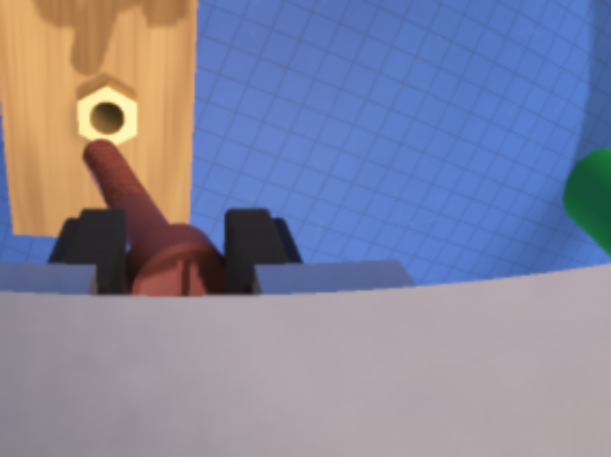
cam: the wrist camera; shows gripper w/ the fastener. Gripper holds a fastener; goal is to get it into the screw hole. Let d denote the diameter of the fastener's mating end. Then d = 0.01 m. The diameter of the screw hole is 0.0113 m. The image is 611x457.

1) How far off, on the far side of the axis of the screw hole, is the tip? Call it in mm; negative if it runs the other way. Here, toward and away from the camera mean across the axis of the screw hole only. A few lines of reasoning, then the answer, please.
Tip at (99, 154), screw hole at (107, 118)
Gap along the axis ≈ 28.2 mm
Pushed straight in, it lands at (109, 117)
Its miss has a component of 1.9 px towards the camera
Scale that way ≈ 2.98 px/mm
Offset = 1.9 / 2.98 = 0.6 mm
Answer: -0.6
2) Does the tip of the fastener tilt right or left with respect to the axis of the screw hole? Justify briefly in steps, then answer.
Tip at (99, 154)
50 mm back along its center line: (161, 254)
If it were straight, that would be at (70, 259)
The difference has a component of 86.7 px right
At about 5.11 px/mm, that's 86.7 / 5.11 = 17.0 mm
Its rear end leans asin(17.0 / 50) = 20° that way, so its tip points left
Answer: Left
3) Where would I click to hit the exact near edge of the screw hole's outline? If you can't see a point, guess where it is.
(111, 102)
